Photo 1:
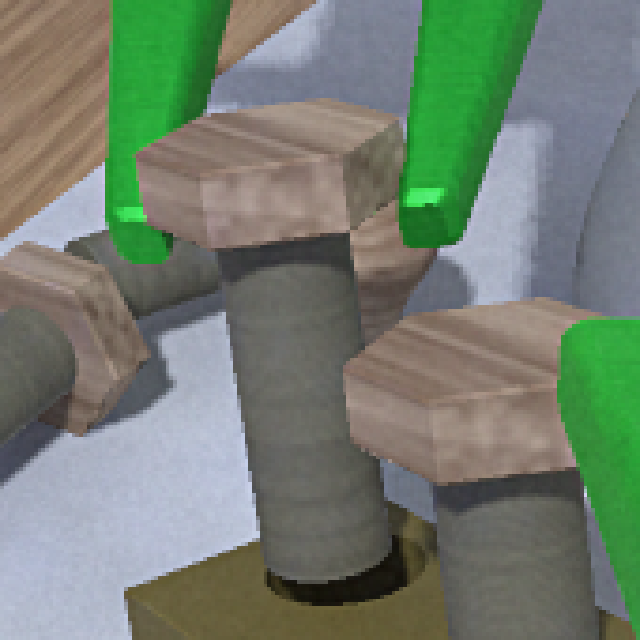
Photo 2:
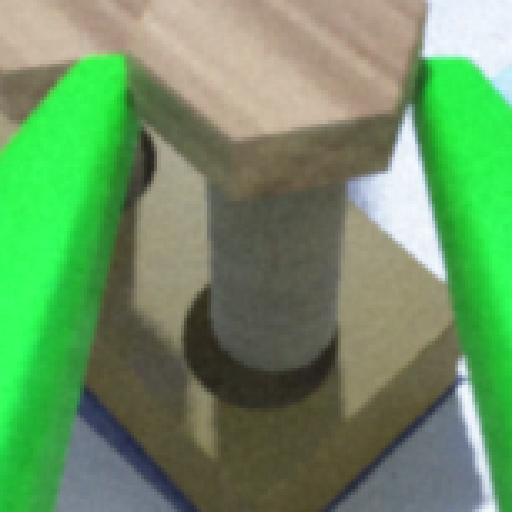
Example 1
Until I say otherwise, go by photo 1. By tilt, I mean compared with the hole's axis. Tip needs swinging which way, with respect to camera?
Toward the camera.
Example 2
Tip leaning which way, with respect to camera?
Away from the camera.
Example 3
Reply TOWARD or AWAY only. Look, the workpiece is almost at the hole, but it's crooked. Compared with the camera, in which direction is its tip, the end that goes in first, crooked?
AWAY
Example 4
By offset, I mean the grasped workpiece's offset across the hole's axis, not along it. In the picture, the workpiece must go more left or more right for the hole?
More right
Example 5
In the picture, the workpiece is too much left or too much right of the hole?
Too much left
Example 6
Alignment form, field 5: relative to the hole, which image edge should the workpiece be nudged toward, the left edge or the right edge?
Right edge
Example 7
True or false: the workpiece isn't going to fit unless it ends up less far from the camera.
False
